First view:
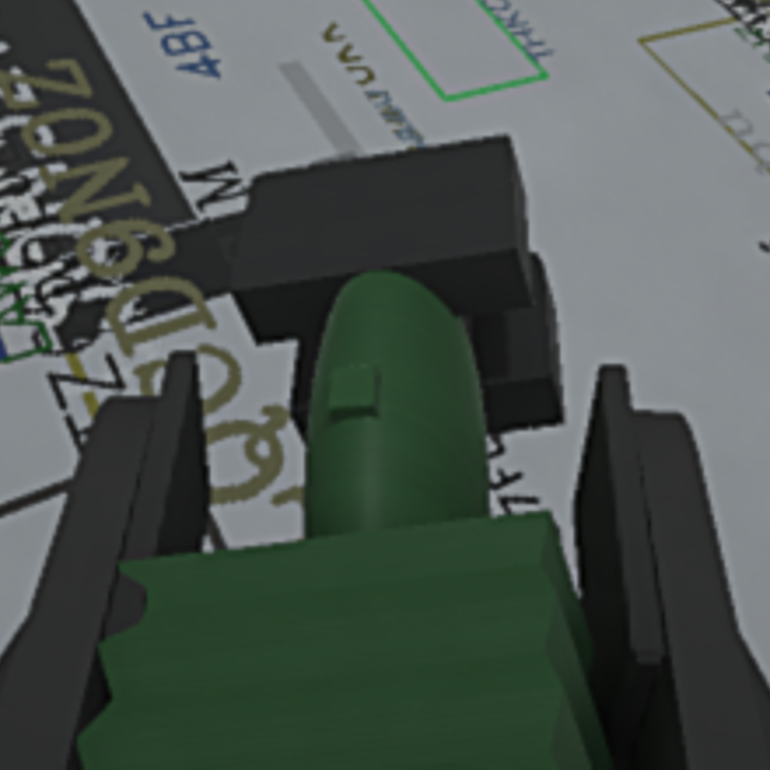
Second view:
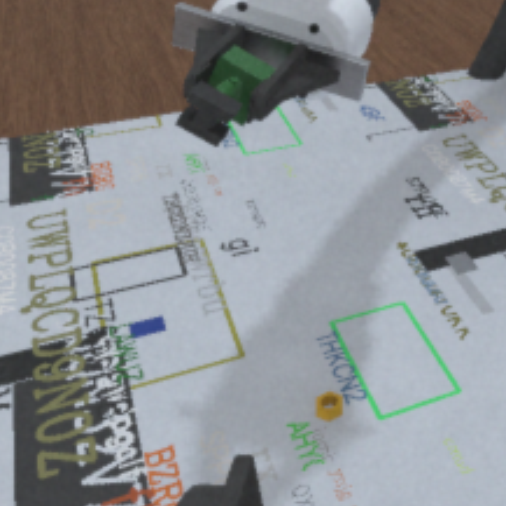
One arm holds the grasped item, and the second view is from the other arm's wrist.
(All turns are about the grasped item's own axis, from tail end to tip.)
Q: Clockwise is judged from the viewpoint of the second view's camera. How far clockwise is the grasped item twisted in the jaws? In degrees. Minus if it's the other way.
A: 15

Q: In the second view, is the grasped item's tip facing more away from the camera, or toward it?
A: Toward

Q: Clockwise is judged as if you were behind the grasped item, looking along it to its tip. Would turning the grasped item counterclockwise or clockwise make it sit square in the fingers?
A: Clockwise
